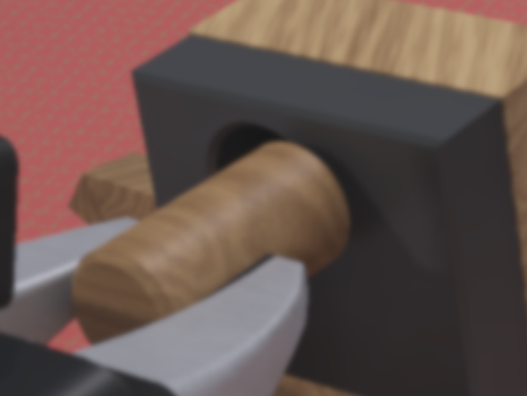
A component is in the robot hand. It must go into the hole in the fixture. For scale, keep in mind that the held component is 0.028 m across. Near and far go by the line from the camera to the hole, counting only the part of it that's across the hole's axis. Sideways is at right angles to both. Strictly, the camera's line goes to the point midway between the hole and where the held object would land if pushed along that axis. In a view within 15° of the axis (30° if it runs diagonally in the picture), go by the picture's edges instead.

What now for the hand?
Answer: Tilt the component's back end 2° toward the bottom of the picture, pivoting on its tip. Shift the component 6.0 mm toward the top of the picture and 12.5 mm away from the viewer. Then push it straight in.
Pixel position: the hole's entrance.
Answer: (265,191)
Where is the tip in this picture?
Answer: (302,200)
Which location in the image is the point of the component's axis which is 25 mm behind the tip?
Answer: (225,250)
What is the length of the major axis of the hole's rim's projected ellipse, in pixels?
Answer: 139
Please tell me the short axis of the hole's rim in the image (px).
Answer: 90
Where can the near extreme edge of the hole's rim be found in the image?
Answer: (302,164)
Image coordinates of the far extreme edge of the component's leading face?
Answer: (271,221)
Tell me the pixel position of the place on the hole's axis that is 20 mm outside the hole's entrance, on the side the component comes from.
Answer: (204,234)
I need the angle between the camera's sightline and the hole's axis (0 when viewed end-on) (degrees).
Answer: 50
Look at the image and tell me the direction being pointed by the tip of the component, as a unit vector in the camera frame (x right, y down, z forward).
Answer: [0.55, -0.34, 0.76]
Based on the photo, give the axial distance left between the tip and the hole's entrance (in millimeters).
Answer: 3.5
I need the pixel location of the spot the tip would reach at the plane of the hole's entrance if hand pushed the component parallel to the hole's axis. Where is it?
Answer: (312,192)
